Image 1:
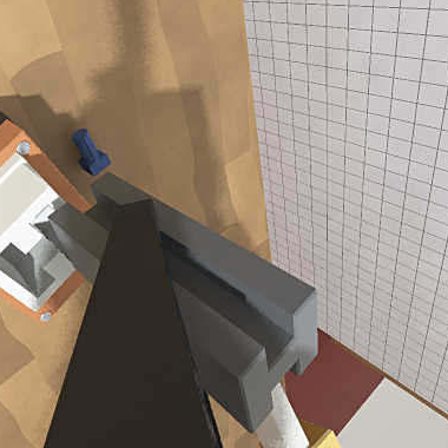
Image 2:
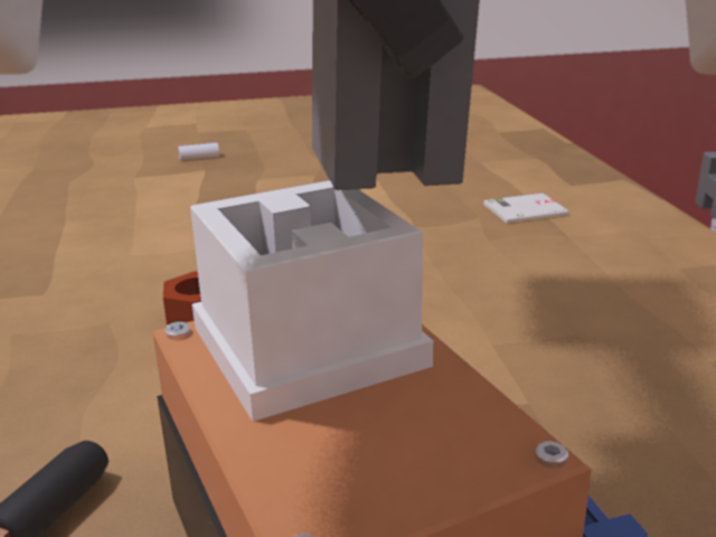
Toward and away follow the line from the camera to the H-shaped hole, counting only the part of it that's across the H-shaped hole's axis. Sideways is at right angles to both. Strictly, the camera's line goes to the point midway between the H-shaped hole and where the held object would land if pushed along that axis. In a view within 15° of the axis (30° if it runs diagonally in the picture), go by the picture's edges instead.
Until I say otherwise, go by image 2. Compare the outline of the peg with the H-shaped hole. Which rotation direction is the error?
Clockwise
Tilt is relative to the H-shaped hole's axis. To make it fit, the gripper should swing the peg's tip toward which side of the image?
Right
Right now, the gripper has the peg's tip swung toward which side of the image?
Left
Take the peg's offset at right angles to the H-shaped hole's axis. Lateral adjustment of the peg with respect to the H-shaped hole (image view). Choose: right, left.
Left
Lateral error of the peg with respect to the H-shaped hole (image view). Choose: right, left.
Right
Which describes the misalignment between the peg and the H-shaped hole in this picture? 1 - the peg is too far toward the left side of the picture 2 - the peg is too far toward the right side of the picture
2
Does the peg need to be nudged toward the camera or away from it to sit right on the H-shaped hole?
Toward it
